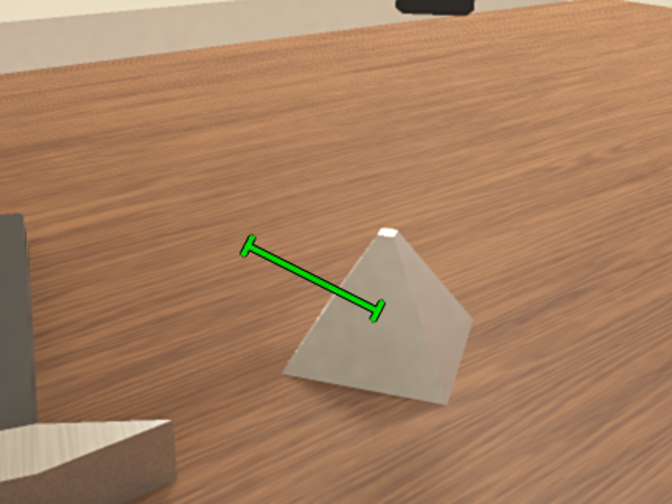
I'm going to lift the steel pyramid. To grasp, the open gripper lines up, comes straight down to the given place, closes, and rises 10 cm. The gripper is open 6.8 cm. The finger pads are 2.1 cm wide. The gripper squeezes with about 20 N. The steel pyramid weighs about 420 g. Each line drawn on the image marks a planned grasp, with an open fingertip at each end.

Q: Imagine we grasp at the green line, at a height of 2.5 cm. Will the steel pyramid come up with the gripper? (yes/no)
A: no
